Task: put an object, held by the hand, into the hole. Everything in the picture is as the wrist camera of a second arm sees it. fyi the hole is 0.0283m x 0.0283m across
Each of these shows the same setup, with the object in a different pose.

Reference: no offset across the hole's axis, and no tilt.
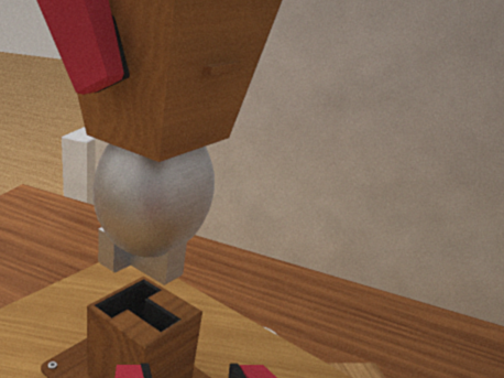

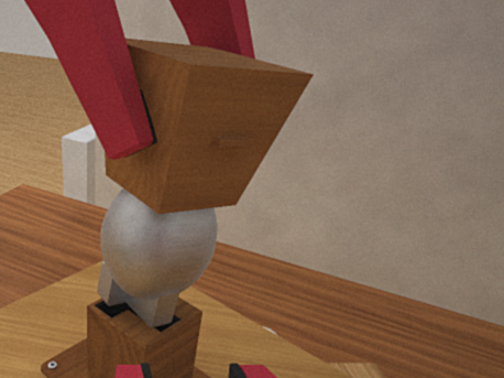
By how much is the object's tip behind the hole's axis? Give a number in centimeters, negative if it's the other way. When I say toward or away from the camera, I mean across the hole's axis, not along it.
-0.17
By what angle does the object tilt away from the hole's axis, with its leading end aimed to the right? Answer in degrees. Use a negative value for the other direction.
-8
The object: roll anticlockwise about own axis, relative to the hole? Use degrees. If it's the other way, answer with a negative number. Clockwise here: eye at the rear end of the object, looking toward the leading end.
-11
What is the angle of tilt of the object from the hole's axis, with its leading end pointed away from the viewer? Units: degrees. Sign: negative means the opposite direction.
-3
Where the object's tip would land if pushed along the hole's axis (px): [141, 310]
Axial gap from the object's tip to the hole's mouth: 0.19 cm

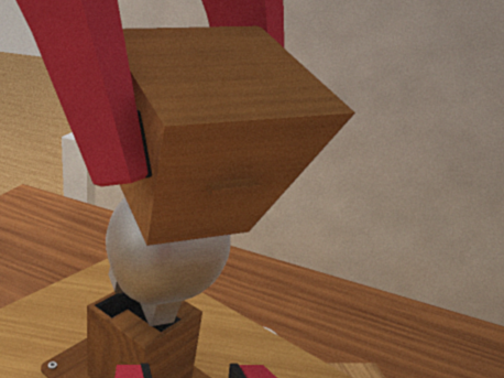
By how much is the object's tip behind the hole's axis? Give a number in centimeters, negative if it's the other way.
-0.16
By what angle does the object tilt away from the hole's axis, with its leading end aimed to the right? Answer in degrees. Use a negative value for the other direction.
-8
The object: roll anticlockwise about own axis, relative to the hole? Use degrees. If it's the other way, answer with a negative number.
-25
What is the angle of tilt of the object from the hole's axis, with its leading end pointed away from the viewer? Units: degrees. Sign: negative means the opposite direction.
15
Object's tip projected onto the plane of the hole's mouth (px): [148, 310]
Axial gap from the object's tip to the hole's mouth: 0.67 cm

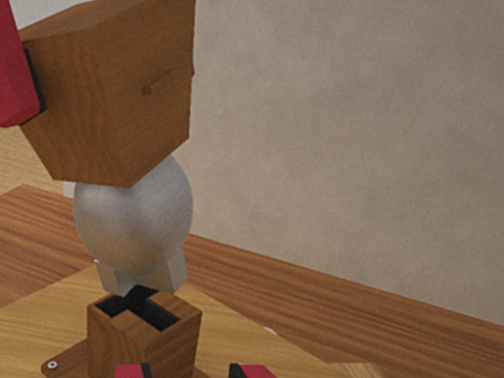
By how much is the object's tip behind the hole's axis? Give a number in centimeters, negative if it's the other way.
-0.23
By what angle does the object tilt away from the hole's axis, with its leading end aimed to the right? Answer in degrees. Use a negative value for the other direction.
16
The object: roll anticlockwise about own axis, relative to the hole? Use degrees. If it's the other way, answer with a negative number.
9
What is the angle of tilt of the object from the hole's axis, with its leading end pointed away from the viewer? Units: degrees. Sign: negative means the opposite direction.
4
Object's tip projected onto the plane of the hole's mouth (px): [149, 311]
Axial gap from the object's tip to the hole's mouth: 1.64 cm

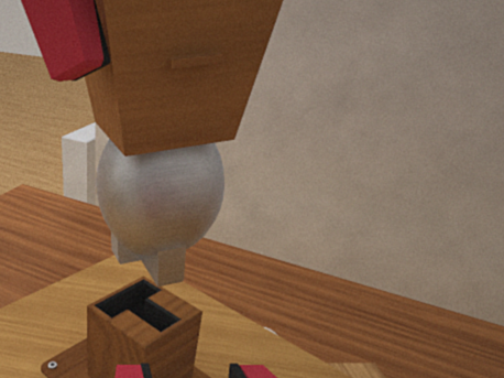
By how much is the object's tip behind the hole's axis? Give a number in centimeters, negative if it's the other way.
-0.50
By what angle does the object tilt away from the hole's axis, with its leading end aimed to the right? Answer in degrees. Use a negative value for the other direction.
3
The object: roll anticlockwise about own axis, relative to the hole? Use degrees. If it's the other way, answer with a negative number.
-26
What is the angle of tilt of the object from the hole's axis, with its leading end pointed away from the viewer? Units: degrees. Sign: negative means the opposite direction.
2
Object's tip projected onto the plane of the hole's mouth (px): [152, 316]
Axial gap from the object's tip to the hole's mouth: 2.53 cm

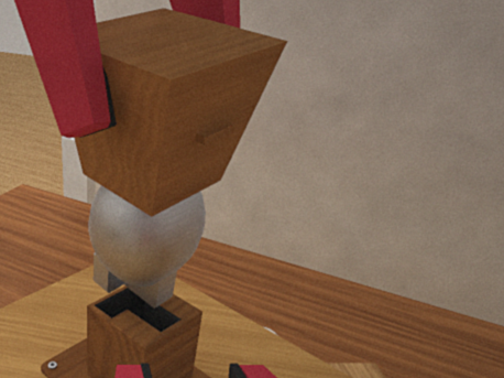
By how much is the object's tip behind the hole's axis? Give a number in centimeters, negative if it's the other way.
0.45
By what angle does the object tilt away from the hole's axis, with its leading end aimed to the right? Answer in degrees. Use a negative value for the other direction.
-2
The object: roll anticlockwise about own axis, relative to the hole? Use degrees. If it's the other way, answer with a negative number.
0
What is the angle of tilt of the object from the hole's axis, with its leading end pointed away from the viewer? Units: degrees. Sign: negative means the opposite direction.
8
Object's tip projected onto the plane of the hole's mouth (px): [138, 300]
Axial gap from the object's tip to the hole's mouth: 0.81 cm

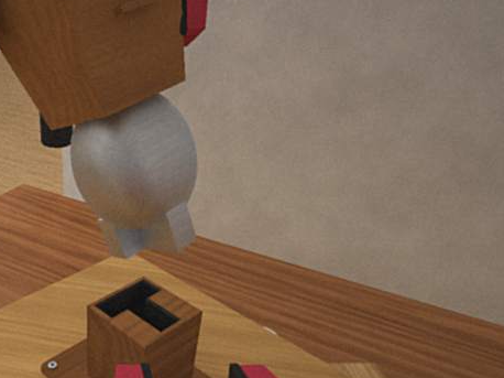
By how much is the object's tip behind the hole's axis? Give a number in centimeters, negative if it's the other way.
-0.35
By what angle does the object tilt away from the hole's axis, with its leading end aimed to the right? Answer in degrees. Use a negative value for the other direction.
21
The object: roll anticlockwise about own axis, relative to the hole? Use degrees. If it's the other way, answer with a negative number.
-1
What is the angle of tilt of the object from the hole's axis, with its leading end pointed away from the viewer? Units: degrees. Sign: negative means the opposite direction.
-7
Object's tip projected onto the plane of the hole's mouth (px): [154, 314]
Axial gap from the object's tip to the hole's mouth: 3.38 cm

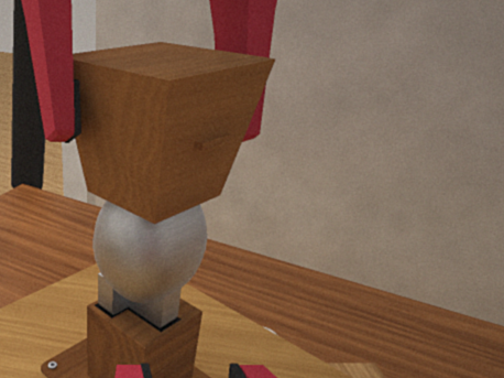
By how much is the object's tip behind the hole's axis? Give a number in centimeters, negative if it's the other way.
0.00
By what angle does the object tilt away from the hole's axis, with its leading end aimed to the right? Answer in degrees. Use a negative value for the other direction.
0
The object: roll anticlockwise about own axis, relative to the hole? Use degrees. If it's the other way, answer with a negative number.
0
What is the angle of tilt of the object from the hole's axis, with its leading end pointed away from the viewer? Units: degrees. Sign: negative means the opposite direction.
0
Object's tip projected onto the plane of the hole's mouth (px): [144, 307]
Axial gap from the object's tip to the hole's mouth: 0.02 cm
